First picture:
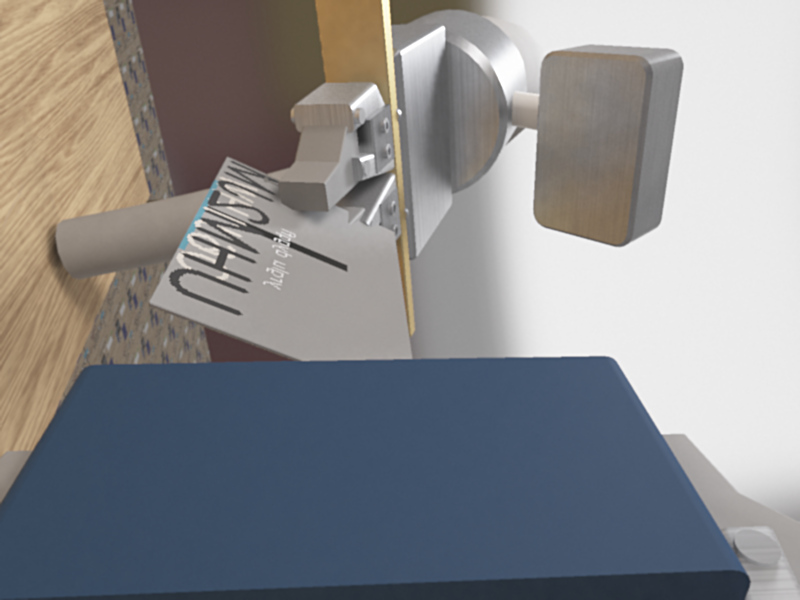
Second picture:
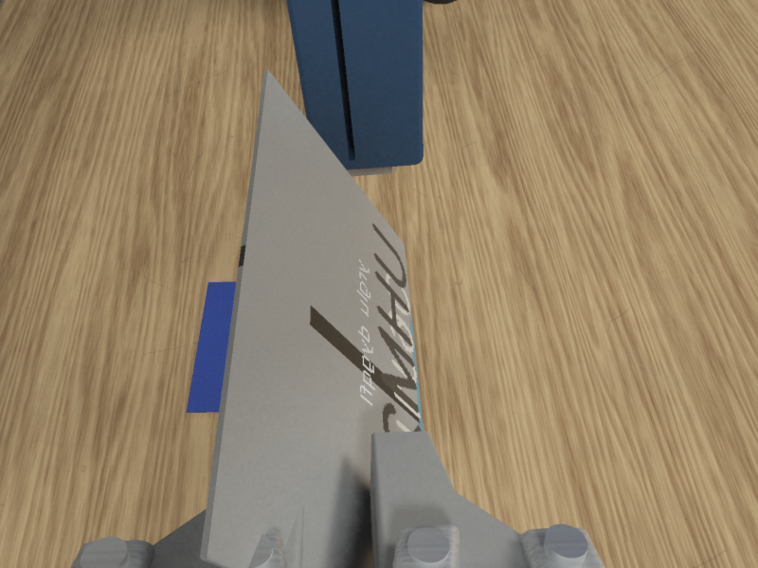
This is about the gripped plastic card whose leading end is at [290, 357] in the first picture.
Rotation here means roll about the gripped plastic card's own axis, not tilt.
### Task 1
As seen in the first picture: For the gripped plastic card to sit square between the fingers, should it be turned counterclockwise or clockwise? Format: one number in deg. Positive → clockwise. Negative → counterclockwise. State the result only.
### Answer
-32
